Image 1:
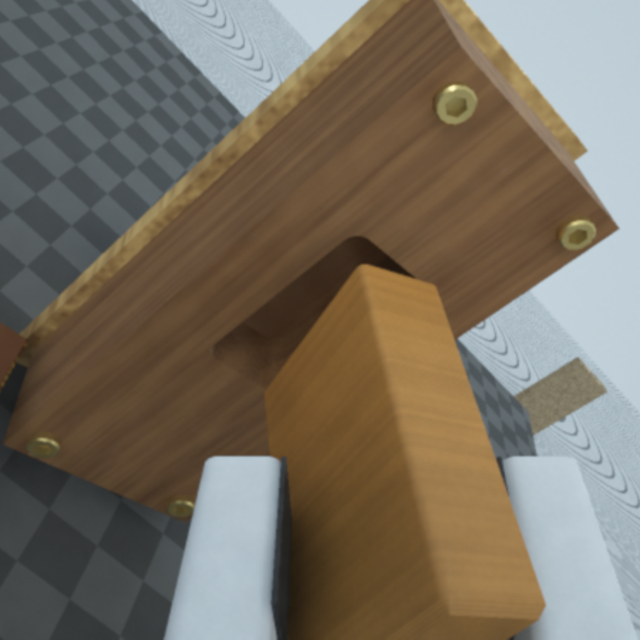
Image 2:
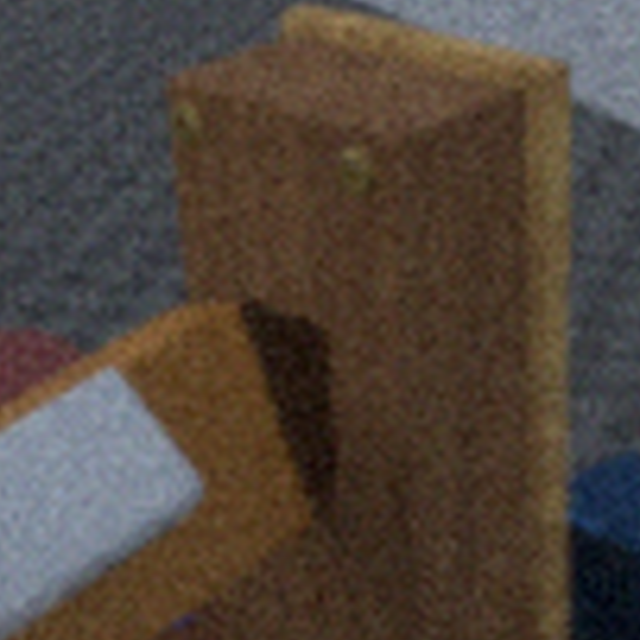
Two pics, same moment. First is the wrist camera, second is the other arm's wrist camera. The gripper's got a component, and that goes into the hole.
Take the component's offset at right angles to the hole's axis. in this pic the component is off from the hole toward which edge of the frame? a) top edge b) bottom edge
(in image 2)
a

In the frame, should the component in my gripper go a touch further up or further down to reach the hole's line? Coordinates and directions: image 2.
down

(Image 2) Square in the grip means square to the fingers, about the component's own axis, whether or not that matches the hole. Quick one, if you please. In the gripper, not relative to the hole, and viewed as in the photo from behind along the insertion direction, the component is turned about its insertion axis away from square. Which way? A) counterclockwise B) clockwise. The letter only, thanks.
B

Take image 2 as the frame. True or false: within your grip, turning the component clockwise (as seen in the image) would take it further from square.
True

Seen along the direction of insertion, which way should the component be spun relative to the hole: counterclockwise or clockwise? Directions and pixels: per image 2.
It should be spun clockwise.

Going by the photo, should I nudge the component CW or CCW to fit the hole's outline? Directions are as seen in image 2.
Nudge it 18° CW.

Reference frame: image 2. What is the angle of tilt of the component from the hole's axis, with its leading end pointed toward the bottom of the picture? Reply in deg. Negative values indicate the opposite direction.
-4

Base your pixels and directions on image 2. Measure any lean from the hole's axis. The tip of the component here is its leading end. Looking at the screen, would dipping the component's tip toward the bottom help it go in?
Yes

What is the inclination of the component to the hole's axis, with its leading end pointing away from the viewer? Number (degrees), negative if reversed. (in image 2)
4

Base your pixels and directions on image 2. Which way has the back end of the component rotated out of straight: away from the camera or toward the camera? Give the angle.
Toward the camera, 4°

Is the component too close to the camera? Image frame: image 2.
Yes.

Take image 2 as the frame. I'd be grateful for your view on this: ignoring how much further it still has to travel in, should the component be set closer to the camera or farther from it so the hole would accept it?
farther
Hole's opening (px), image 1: (313, 319)
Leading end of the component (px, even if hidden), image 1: (344, 338)
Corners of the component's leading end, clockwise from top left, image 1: (362, 264), (426, 283), (330, 398), (270, 386)
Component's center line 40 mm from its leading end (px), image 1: (397, 595)
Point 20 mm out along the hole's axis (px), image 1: (321, 412)
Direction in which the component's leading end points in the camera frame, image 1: [-0.15, -0.69, 0.71]
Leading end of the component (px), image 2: (245, 413)
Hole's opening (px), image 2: (291, 426)
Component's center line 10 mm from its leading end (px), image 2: (196, 445)
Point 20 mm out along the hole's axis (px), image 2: (184, 483)
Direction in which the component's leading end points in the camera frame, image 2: [0.56, -0.49, 0.66]
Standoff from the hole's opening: 8.4 mm
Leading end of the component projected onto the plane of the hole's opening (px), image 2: (290, 391)
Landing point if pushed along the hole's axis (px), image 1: (339, 302)
